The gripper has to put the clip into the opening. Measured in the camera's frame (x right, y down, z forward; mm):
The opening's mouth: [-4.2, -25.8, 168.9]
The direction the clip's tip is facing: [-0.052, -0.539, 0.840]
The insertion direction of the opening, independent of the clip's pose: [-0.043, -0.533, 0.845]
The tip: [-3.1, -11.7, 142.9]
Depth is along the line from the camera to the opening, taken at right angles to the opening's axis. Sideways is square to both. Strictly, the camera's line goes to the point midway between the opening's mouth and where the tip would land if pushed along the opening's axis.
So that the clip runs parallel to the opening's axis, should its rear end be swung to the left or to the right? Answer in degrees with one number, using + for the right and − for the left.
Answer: -1
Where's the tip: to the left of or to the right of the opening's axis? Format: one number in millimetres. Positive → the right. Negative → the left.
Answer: 0
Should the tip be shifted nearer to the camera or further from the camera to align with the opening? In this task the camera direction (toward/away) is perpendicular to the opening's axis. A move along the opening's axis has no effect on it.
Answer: Further
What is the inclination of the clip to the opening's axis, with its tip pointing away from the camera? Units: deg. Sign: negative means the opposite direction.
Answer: 0
